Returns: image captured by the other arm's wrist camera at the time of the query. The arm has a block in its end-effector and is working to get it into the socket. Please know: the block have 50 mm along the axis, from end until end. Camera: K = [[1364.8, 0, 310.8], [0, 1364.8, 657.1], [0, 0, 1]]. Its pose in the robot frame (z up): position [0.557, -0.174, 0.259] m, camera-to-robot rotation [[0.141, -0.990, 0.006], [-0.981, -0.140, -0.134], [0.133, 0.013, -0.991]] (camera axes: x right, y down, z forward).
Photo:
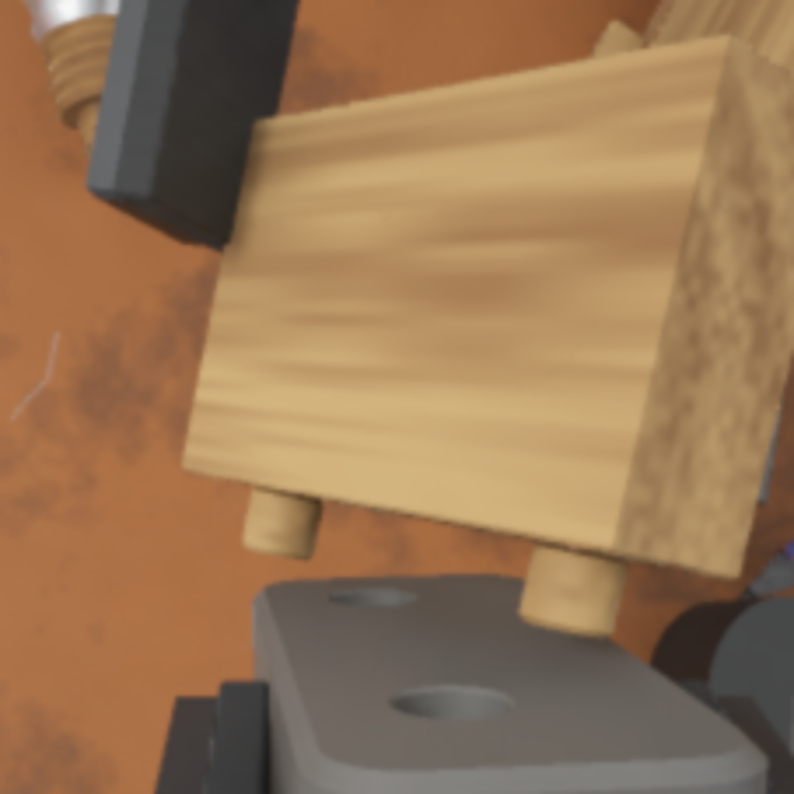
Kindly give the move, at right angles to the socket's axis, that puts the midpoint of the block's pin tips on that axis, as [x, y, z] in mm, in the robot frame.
[-2.1, 1.1, 8.6]
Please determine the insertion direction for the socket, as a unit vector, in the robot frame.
[-0.96, -0.18, -0.21]
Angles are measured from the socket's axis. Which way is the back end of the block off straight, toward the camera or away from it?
Away from the camera, by 8°.
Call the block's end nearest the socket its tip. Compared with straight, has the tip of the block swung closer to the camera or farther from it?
closer
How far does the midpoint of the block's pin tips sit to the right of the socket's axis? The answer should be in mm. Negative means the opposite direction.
-0.4
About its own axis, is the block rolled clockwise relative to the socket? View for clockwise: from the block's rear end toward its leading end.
No
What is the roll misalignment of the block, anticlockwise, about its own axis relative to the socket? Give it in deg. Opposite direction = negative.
+30
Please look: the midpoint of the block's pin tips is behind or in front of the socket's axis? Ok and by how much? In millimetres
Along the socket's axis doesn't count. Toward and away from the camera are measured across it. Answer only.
Behind, 8.9 mm
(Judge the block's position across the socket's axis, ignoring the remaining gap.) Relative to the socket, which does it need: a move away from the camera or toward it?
toward
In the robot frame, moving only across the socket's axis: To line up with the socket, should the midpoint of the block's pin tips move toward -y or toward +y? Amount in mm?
+y, 1.1 mm
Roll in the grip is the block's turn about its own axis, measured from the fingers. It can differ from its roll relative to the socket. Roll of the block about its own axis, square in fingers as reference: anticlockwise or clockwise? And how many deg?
Clockwise, 29°
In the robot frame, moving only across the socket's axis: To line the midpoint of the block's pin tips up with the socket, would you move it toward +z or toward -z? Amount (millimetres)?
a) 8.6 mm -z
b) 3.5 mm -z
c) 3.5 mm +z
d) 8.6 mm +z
d
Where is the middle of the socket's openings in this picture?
(405, 640)
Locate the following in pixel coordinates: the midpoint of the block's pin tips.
(402, 586)
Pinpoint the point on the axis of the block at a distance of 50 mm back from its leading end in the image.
(503, 116)
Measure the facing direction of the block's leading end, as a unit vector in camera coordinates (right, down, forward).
[-0.20, 0.97, 0.10]
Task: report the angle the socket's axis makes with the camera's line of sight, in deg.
77°
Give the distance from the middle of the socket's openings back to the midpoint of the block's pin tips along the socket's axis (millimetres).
4.0 mm
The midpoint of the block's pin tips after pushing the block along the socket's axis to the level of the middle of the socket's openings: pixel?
(402, 622)
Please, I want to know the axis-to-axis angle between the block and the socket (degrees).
15°
